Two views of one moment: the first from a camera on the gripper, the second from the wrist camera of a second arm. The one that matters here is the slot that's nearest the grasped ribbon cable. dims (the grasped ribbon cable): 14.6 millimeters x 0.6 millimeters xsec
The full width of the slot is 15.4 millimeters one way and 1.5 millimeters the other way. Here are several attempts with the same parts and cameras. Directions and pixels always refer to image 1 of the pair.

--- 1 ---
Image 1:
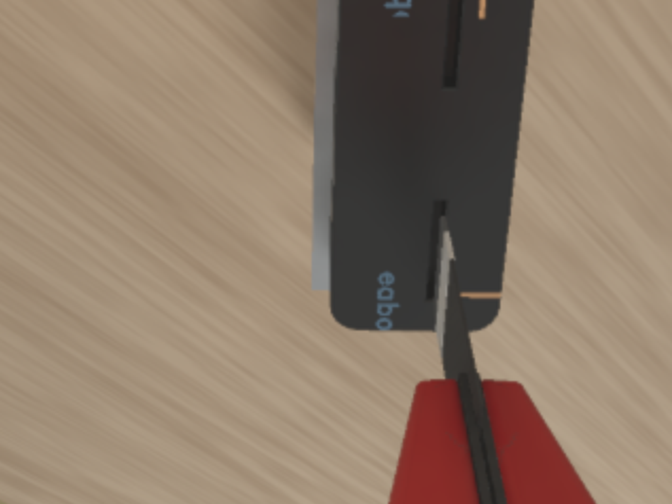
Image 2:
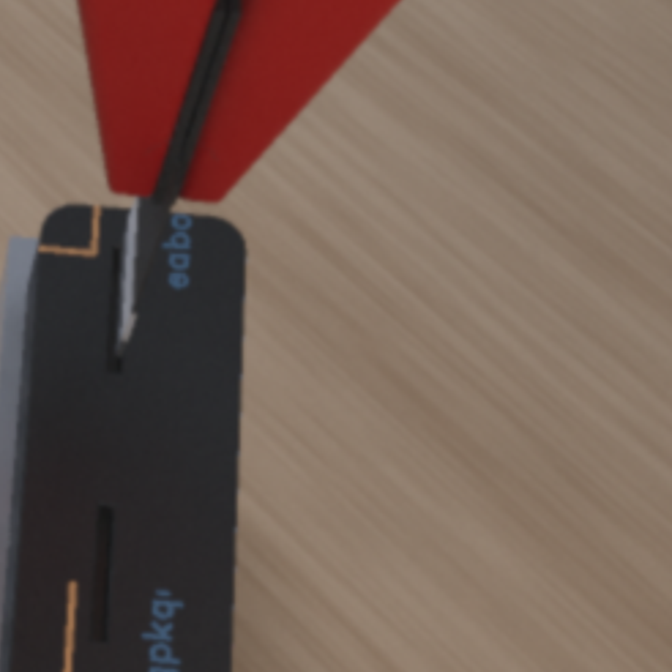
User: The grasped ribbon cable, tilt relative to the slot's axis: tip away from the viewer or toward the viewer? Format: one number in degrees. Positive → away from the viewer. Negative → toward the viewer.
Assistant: 0

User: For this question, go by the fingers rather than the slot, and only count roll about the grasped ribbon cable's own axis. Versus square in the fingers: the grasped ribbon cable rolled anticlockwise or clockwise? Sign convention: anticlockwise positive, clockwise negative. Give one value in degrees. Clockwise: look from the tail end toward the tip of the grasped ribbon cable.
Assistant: 0

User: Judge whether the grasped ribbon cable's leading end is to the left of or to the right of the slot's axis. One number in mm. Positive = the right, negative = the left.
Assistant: 0.0

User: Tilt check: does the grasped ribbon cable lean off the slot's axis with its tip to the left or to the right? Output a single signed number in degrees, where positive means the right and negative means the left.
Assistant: 0

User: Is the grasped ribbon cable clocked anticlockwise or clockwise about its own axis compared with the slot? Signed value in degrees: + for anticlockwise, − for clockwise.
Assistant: 0

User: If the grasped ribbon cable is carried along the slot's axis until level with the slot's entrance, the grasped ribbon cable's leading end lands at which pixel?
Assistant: x=436, y=252

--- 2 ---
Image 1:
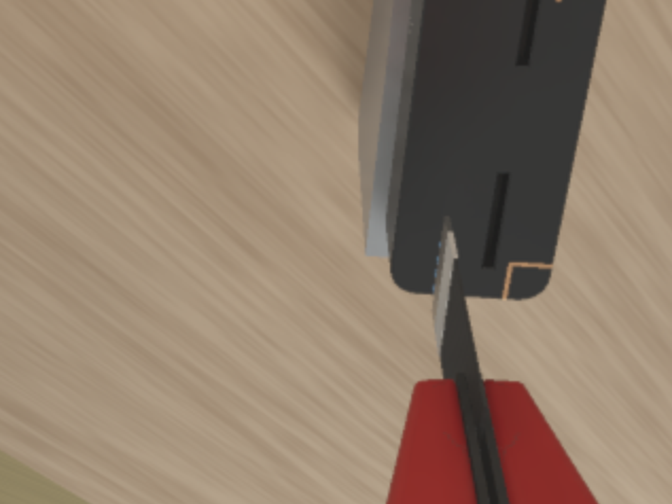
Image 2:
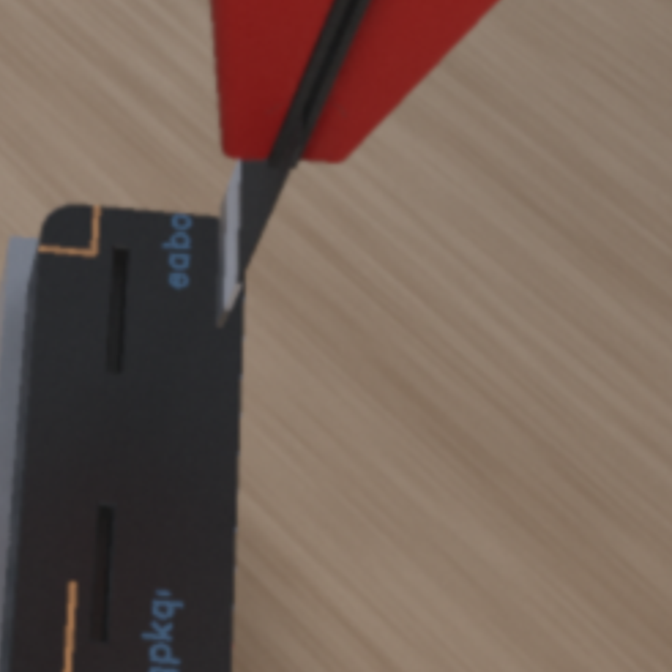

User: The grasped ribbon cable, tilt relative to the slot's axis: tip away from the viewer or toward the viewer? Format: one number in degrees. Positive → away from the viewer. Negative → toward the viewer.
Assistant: 0

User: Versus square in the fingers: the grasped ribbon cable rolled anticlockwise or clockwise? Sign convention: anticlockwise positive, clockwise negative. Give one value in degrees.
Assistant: -3

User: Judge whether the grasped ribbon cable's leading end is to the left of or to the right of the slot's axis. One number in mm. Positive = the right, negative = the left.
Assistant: -8.6

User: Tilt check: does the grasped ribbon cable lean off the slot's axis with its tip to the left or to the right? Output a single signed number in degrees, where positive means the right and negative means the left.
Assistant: 0

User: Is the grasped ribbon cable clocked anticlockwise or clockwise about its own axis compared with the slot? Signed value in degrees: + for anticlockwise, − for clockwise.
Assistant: 0

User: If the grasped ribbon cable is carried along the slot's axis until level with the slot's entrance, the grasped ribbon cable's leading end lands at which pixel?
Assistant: x=431, y=218

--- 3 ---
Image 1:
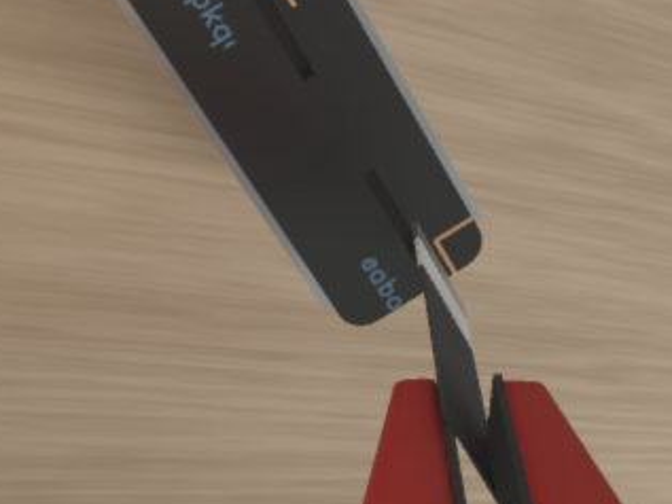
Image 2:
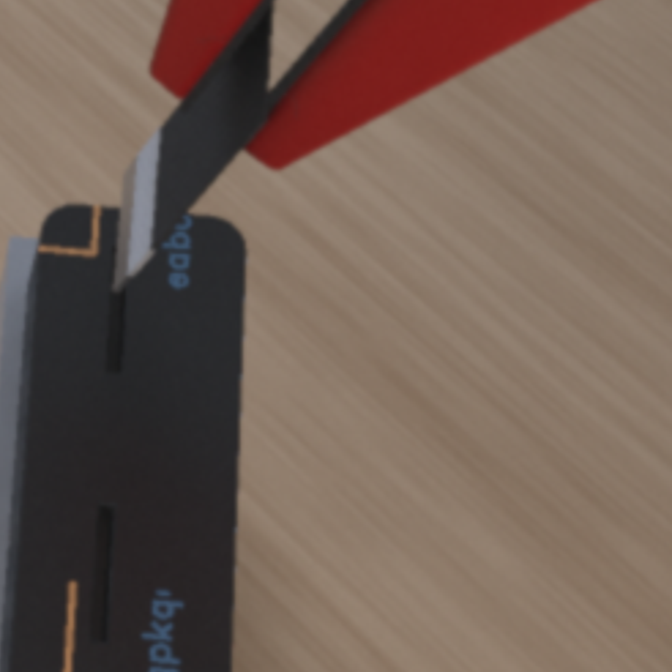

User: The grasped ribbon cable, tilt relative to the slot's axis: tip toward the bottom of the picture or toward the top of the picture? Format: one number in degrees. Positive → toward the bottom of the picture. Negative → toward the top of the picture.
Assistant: -6

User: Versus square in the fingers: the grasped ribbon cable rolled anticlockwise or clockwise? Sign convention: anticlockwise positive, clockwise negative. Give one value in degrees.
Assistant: 29

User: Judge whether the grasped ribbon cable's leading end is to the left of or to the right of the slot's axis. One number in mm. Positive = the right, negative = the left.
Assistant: 3.2

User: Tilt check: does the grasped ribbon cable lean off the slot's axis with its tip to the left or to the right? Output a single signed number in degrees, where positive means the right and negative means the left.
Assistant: 11

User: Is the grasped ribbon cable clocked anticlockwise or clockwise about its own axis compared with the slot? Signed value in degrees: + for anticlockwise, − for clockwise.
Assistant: -1

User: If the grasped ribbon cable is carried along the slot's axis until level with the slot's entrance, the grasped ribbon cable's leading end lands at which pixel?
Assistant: x=416, y=232
